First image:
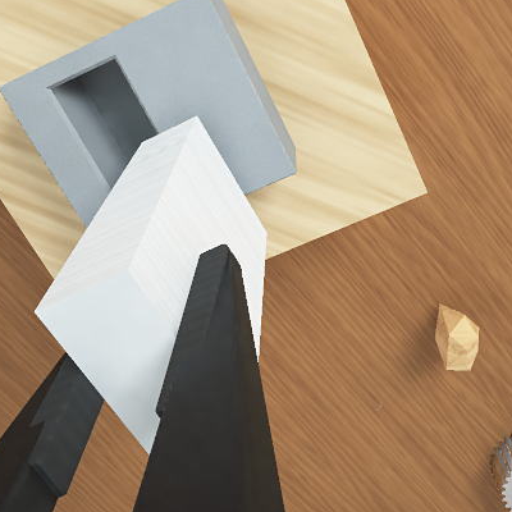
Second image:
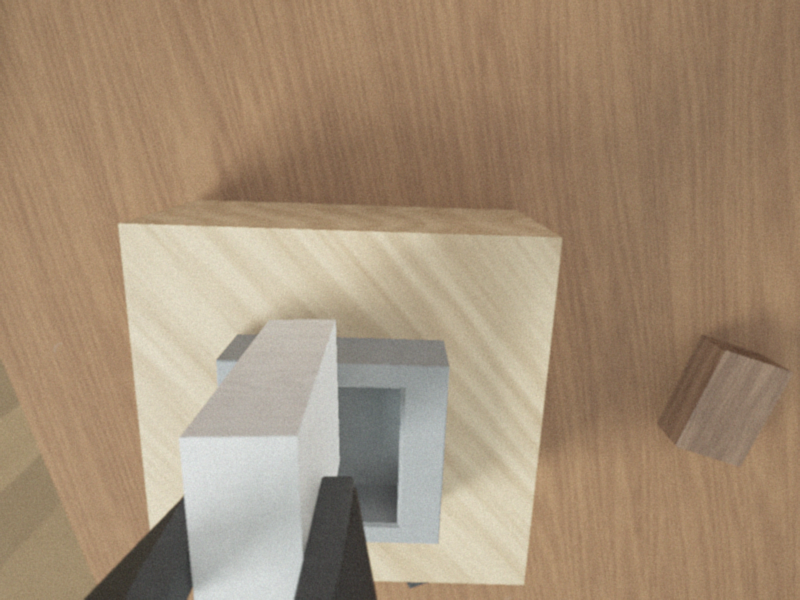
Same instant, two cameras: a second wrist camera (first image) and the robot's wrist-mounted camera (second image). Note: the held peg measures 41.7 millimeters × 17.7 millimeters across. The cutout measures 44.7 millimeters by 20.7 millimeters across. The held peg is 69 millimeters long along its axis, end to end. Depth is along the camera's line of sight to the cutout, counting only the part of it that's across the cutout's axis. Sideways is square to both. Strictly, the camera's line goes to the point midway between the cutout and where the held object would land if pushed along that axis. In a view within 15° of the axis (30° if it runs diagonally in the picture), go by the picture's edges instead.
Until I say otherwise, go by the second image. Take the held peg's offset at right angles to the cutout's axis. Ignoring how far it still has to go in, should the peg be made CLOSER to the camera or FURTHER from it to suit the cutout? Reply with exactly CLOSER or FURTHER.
FURTHER
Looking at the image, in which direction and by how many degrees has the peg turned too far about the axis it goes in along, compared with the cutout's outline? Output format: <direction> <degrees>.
counterclockwise 2
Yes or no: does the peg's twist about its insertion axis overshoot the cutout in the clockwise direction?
No
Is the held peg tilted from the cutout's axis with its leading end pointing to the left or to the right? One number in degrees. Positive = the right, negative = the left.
-1
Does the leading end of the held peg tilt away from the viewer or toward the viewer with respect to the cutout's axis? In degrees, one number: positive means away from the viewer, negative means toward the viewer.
3
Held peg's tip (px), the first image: [206, 188]
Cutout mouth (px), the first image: [121, 143]
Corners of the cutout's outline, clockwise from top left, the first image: [49, 90], [113, 59], [189, 194], [128, 220]
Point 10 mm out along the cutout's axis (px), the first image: [110, 156]
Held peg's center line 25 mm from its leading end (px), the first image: [192, 237]
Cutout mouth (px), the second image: [364, 459]
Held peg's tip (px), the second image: [305, 392]
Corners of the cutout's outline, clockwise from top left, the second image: [328, 387], [402, 390], [397, 525], [329, 523]
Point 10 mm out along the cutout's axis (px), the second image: [362, 478]
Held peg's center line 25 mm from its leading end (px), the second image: [290, 433]
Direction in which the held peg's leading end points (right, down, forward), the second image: [-0.03, -0.22, 0.97]
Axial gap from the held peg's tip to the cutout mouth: 3 mm
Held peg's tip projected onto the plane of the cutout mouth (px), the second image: [306, 388]
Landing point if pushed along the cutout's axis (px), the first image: [207, 185]
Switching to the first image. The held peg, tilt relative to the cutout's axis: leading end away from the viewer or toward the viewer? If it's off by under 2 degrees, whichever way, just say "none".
Toward
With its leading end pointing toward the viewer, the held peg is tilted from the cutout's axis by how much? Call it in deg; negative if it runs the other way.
3
